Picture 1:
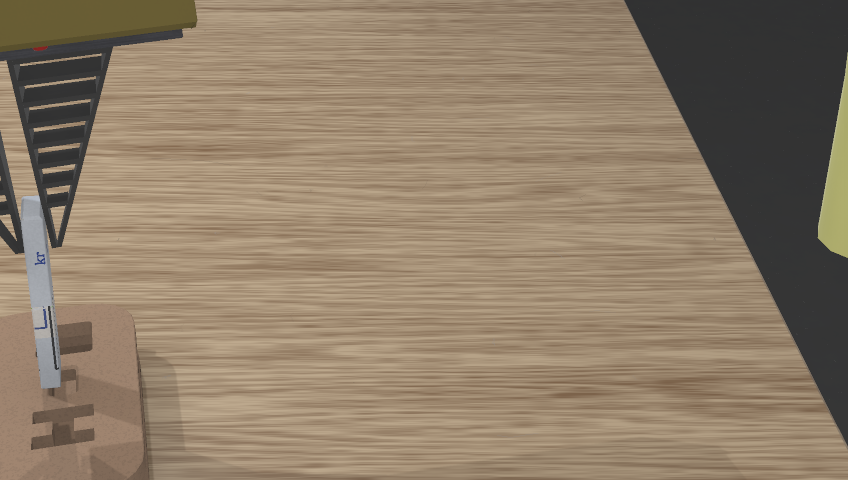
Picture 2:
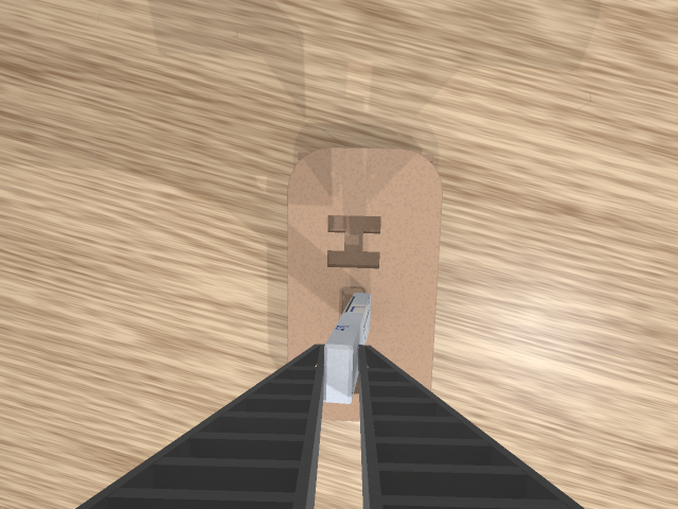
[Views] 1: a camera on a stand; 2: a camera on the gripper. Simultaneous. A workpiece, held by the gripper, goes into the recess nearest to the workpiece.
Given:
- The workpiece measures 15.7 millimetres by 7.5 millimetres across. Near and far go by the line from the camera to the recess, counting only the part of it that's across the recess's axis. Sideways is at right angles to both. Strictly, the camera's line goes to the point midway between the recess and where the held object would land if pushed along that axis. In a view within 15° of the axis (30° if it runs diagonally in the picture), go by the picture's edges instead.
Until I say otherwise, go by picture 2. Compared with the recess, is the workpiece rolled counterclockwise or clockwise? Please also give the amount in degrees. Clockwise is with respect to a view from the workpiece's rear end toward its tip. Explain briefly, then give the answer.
Across its tip, its midline runs from [355, 309] to [368, 310]
Matched to the recess, that would run from [355, 309] to [368, 310]
So it's rolled about 0°
Answer: 0°

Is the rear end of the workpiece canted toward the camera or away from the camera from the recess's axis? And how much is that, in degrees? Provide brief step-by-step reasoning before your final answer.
Tip at [361, 310]
50 mm back along its center line: [350, 341]
If it were straight, that would be at [358, 354]
The difference has a component of 11.7 px toward the camera
At about 2.88 px/mm, that's 11.7 / 2.88 = 4.1 mm
Its rear end leans asin(4.1 / 50) = 5° that way, so its tip points away from the camera
Answer: 5° toward

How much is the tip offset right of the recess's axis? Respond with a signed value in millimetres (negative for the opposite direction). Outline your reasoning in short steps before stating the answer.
Tip at [361, 310], recess at [352, 307]
Gap along the axis ≈ 2.5 mm
Pushed straight in, it lands at [362, 308]
Its miss has a component of 9.9 px right
Scale that way ≈ 2.24 px/mm
Offset = 9.9 / 2.24 = 4.4 mm
Answer: 4.4
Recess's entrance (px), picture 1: [63, 380]
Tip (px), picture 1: [51, 376]
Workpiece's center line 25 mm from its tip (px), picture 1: [45, 327]
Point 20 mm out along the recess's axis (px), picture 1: [56, 339]
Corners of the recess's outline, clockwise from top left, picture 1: [52, 369], [75, 366], [75, 391], [51, 395]
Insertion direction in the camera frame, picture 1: [-0.01, 0.87, 0.50]
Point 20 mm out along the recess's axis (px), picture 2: [350, 322]
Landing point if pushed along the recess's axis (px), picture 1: [52, 381]

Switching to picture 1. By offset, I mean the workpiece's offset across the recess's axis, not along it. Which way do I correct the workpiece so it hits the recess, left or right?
right

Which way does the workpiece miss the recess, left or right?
left
